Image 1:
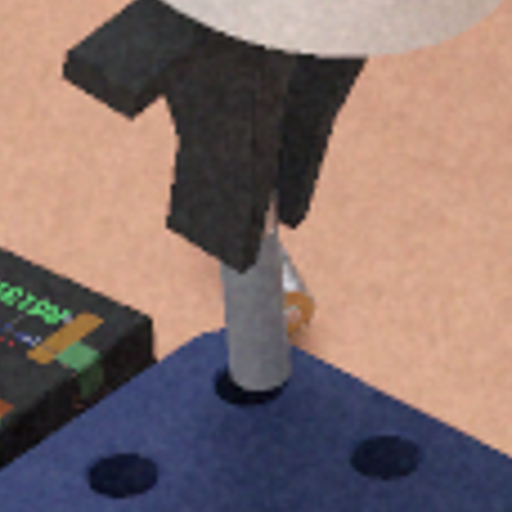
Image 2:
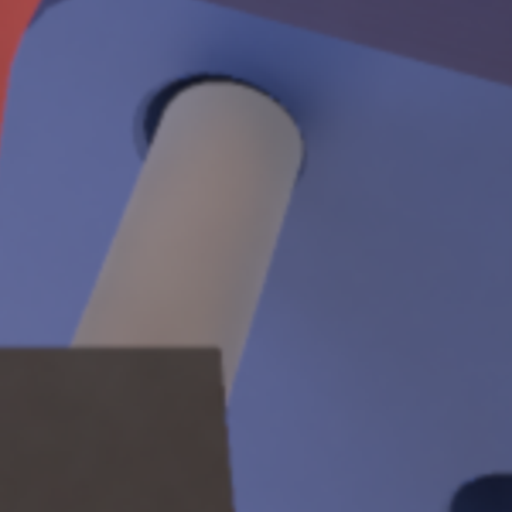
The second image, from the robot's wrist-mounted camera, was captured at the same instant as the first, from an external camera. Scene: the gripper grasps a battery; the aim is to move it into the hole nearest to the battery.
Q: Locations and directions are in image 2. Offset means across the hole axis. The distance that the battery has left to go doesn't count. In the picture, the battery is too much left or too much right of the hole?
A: Too much right
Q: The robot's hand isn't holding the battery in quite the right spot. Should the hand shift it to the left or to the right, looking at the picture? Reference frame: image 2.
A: It should shift it to the left.
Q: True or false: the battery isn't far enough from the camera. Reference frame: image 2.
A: True
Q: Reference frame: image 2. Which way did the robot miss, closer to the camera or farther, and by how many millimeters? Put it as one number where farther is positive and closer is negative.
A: -2 mm
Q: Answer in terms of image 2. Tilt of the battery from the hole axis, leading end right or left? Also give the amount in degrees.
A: right, 1°
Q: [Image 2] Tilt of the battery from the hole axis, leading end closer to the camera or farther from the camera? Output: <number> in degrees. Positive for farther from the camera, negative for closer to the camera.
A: -1
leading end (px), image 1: (261, 373)
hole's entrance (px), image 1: (249, 382)
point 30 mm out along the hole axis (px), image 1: (239, 240)
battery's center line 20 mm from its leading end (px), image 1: (252, 279)
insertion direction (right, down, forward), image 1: [0.05, 0.83, 0.55]
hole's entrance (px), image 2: (218, 143)
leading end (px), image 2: (232, 136)
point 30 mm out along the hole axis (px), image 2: (116, 452)
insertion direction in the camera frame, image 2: [0.25, -0.53, 0.81]
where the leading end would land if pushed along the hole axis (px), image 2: (235, 126)
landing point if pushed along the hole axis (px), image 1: (261, 378)
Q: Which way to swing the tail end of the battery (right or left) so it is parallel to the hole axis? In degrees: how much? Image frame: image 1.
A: right, 1°
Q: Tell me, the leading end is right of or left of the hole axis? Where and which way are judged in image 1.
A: right
